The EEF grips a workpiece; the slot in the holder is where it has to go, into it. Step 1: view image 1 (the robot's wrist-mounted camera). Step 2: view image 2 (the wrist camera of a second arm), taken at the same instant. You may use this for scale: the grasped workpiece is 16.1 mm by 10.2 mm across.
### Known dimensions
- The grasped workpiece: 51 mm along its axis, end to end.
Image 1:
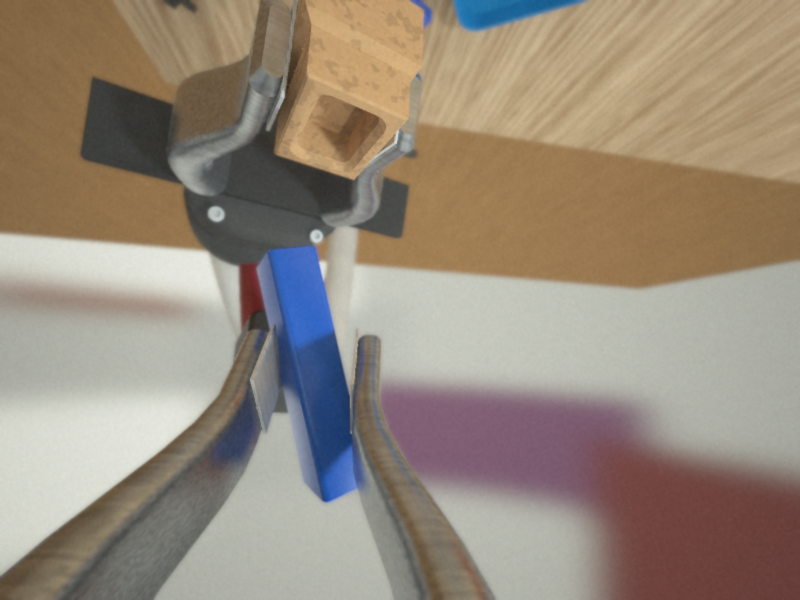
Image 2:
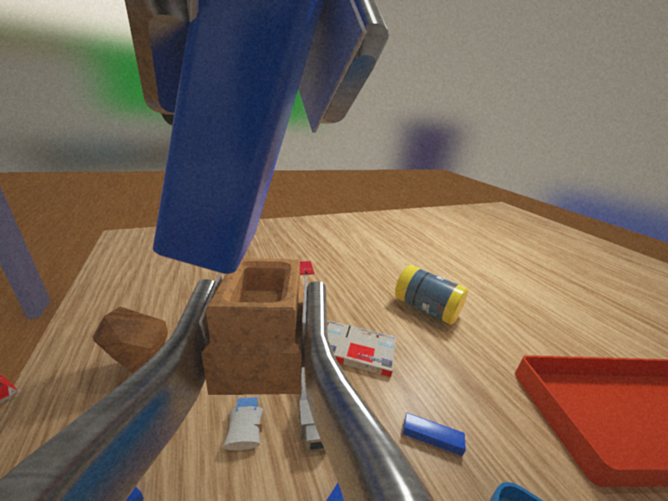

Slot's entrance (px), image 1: (335,139)
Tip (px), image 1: (284,256)
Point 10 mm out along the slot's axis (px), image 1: (331,187)
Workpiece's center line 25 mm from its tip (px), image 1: (309,366)
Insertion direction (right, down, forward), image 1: [0.04, -0.98, 0.20]
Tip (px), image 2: (212,241)
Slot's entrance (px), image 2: (260,279)
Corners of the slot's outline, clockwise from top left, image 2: (244,262), (286,263), (280,299), (227,298)
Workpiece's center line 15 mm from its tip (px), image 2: (236,140)
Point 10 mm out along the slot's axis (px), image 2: (258,240)
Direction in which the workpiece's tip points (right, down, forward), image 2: [-0.36, 0.87, 0.35]
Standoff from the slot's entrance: 18.0 mm
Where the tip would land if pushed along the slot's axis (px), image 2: (223,338)
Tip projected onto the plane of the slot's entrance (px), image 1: (292,183)

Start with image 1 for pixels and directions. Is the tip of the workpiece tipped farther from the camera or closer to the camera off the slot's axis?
Closer

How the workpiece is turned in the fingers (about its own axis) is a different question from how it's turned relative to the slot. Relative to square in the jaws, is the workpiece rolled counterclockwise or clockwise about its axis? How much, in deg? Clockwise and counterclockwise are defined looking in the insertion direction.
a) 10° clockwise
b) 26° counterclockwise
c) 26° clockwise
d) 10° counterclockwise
c

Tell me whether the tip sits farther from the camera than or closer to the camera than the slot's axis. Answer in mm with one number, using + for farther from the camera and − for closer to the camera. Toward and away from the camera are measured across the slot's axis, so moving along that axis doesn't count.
+19.6

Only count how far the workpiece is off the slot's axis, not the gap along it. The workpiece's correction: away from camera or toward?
Toward the camera.
